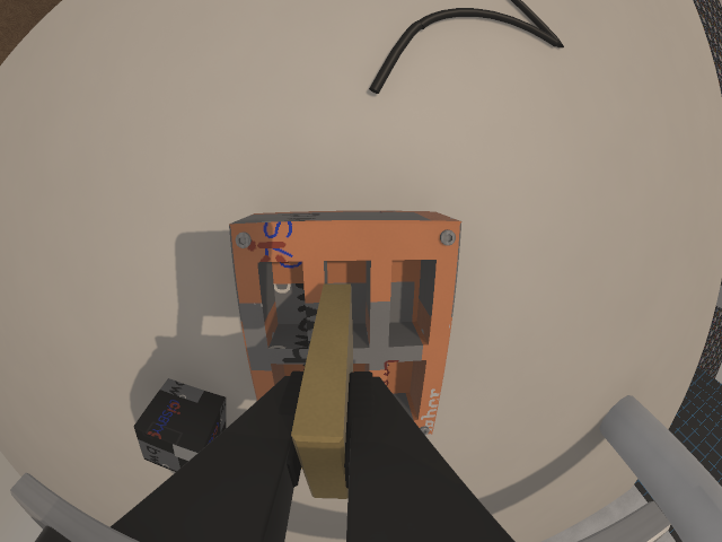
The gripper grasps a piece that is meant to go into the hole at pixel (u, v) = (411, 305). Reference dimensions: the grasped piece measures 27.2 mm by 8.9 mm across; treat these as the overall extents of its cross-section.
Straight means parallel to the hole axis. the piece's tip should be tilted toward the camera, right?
no

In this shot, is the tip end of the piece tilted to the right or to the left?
It's tilted to the right.

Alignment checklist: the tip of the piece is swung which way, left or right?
right

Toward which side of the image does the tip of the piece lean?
Right

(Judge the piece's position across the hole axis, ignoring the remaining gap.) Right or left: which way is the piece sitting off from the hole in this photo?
left

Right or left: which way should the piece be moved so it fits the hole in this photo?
right

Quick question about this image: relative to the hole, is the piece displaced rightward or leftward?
It's displaced leftward.
